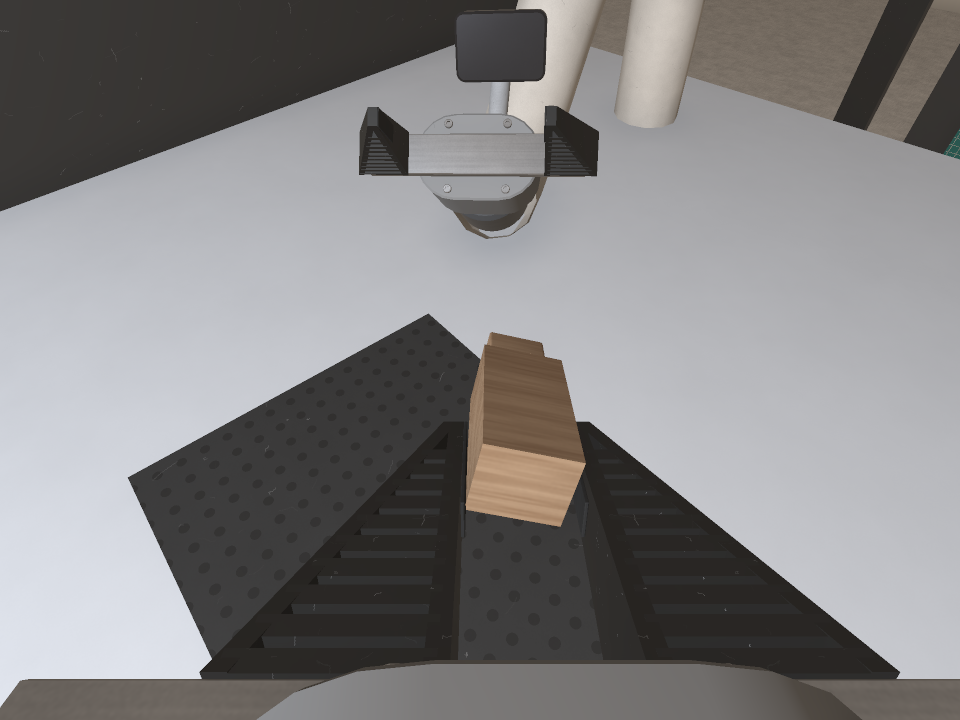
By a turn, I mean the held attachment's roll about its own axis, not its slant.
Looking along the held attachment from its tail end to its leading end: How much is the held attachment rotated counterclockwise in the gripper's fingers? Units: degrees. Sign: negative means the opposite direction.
-13
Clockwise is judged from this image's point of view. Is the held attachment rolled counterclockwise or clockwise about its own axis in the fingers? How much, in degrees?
13 deg clockwise
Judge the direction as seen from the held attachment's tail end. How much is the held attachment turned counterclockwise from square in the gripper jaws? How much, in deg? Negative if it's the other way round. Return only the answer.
-13
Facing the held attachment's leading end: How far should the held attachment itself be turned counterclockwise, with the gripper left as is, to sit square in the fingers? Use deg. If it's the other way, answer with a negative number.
-13
